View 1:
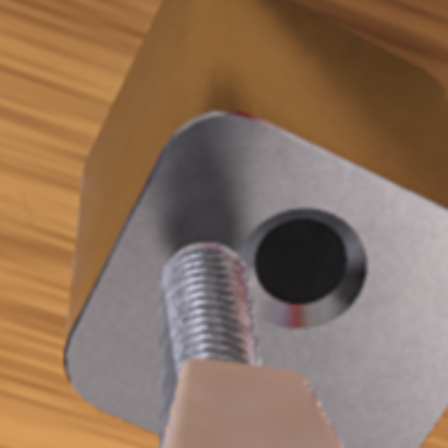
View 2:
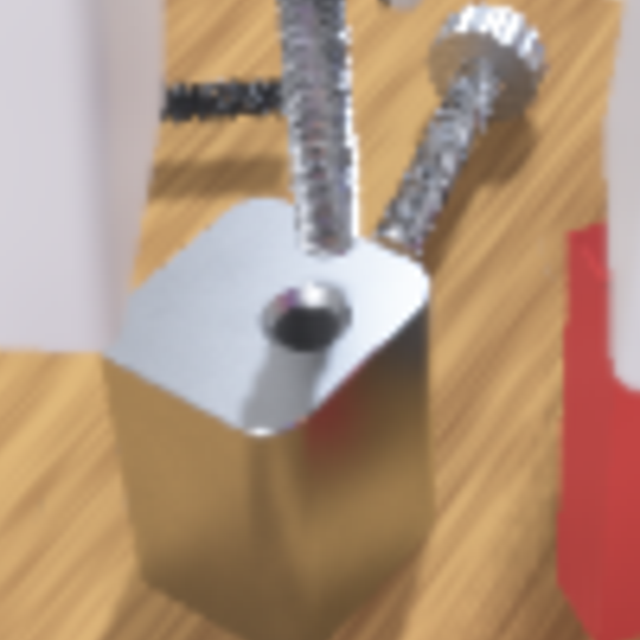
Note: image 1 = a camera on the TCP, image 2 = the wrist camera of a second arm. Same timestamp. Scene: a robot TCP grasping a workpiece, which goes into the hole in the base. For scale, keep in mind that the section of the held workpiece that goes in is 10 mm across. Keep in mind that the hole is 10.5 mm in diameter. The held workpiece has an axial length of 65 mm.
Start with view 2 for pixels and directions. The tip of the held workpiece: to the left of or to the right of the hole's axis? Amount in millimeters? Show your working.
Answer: Tip at (328, 239), hole at (306, 318)
Gap along the axis ≈ 7.0 mm
Pushed straight in, it lands at (330, 271)
Its miss has a component of 27.8 px to the right
Scale that way ≈ 6.41 px/mm
Offset = 27.8 / 6.41 = 4.3 mm
Answer: right, 4.3 mm
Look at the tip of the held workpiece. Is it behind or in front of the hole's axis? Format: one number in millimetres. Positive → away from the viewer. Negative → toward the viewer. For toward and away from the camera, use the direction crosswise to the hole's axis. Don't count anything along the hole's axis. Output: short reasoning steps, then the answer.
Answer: View 2: tip at (328, 239), hole at (306, 318)
View 1: tip at (205, 283), hole at (302, 269)
Let g be the gap along the axis, d the offset away from view 2's camera, and s the offset to the right in view 2
s ≈ 4.3 mm
In view 2 it looks 12.0 mm out along the axis: 0.71 g + 0.7 d - 0.01 s = 12.0
In view 1 it looks -10.3 mm across the axis (right is positive): -1.0 d - 0.06 s = -10.3
Solving: g = 7.1 mm, d = 10.0 mm
Answer: +10.0
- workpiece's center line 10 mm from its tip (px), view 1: (207, 326)
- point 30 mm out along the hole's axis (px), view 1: (324, 402)
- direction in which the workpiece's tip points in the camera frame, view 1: [0.00, -0.58, 0.82]
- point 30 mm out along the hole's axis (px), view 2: (293, 170)
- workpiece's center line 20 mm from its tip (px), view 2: (321, 140)
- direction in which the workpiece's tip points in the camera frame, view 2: [-0.01, 0.69, 0.72]
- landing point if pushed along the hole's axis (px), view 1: (203, 256)
